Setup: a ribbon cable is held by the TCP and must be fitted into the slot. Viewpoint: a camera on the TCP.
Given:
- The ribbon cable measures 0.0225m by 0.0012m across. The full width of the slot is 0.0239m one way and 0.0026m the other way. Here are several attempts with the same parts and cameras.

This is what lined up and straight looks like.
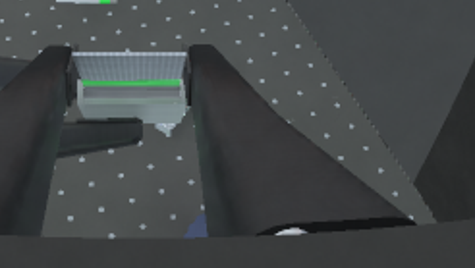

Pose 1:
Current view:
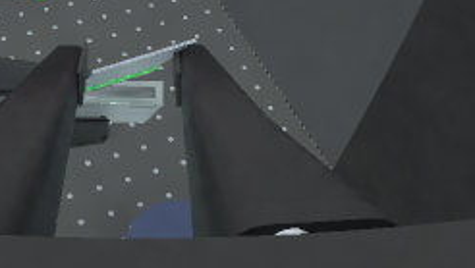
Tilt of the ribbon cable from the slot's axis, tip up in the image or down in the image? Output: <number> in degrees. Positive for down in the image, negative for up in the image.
-1

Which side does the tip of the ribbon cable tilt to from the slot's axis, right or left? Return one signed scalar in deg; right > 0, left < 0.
-8

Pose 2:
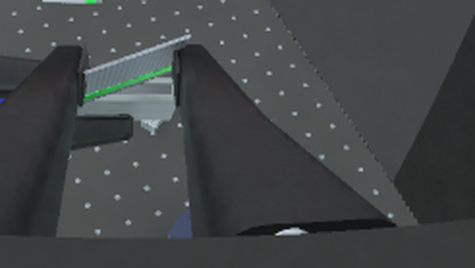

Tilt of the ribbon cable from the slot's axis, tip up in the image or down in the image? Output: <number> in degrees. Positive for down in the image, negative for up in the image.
0

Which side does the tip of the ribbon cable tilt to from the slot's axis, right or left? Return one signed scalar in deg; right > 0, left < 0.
-4

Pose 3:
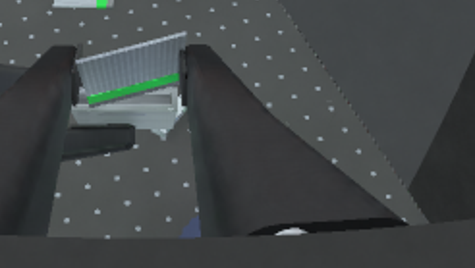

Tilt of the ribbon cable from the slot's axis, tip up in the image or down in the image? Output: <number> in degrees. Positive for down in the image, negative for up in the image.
5

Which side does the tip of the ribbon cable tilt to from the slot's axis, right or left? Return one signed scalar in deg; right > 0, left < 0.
1

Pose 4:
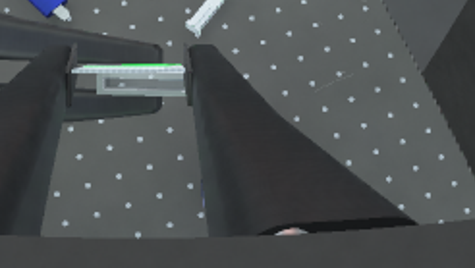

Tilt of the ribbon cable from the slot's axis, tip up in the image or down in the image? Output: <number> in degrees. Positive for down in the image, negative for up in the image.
1

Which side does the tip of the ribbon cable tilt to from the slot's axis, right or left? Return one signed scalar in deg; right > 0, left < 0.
-2

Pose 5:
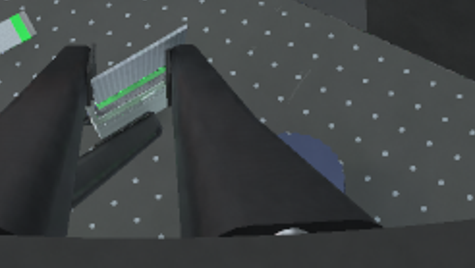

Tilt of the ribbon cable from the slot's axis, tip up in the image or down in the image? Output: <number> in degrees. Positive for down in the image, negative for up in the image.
0

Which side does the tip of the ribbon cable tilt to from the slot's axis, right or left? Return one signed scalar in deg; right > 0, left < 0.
0

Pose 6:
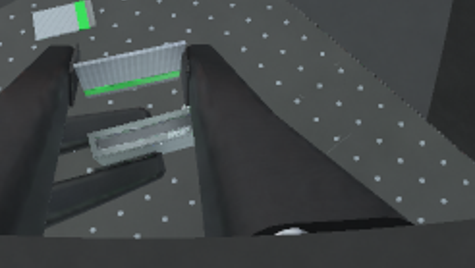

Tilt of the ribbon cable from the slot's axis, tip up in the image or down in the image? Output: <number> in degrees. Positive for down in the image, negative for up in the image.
0

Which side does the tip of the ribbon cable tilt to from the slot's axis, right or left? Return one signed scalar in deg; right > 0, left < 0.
-2
